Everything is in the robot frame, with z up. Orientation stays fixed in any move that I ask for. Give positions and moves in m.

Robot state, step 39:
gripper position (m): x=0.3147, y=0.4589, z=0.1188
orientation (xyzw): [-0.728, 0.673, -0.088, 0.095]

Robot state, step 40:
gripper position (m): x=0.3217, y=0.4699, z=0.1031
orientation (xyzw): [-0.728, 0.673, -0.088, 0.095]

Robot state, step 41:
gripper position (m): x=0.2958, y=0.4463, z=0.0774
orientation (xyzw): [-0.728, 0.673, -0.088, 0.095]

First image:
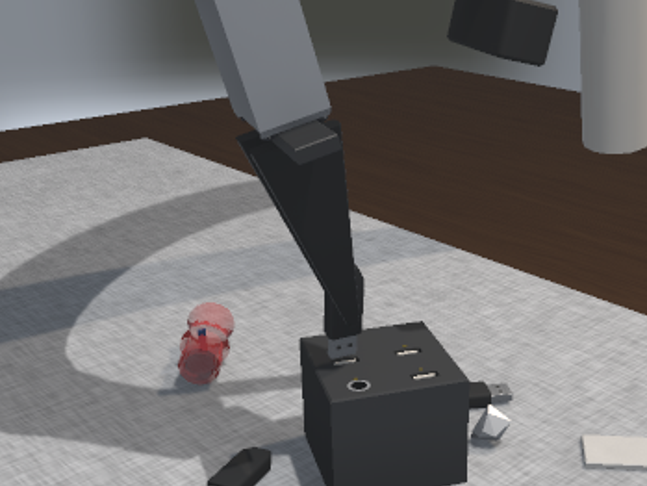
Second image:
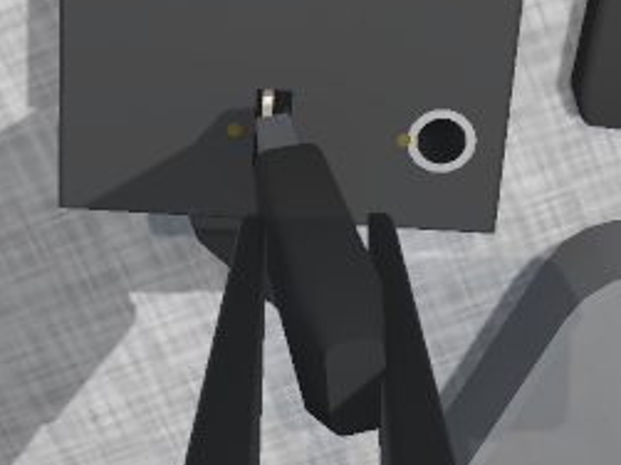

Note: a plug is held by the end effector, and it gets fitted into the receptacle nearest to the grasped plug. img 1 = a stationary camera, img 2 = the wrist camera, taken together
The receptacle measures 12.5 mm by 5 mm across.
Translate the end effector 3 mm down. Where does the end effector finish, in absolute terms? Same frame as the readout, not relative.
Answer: x=0.2958, y=0.4463, z=0.0744
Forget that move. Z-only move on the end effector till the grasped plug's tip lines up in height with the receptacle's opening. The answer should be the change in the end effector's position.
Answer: x=0.0000, y=0.0000, z=-0.0040
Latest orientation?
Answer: [-0.728, 0.673, -0.088, 0.095]
